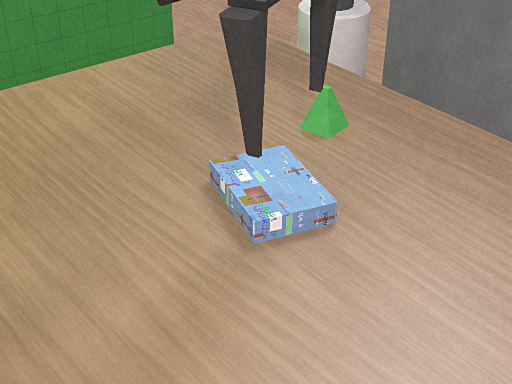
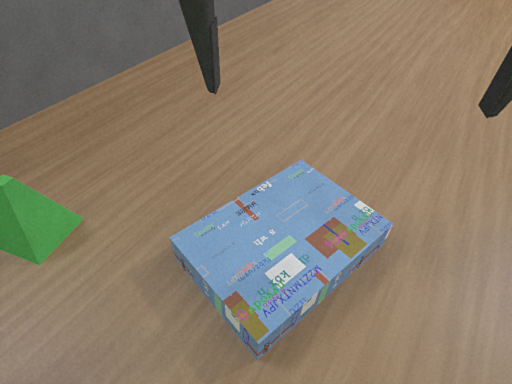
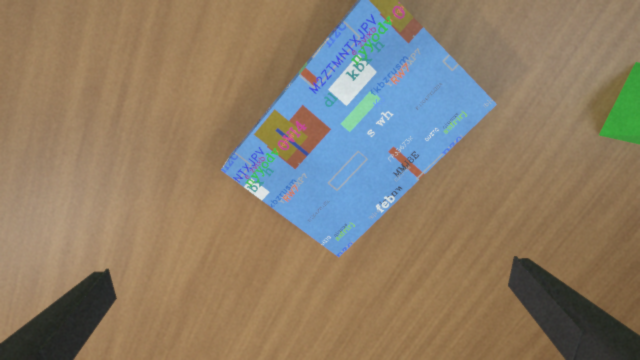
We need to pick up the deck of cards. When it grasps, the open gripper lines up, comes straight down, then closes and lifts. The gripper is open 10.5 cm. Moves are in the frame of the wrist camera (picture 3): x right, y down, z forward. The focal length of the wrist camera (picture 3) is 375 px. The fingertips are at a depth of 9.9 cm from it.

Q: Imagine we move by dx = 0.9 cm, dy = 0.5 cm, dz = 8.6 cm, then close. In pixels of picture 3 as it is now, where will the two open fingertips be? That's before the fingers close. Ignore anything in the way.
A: (227, 245) and (440, 238)

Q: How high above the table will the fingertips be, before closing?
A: 0.5 cm

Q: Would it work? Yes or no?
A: No

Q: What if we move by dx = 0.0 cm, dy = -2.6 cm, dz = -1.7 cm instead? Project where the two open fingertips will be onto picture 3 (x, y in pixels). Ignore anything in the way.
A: (69, 186) and (549, 173)

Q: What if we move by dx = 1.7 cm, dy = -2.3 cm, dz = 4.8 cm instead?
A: (224, 191) and (491, 184)

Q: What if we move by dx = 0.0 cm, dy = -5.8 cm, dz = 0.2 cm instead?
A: (116, 64) and (507, 56)
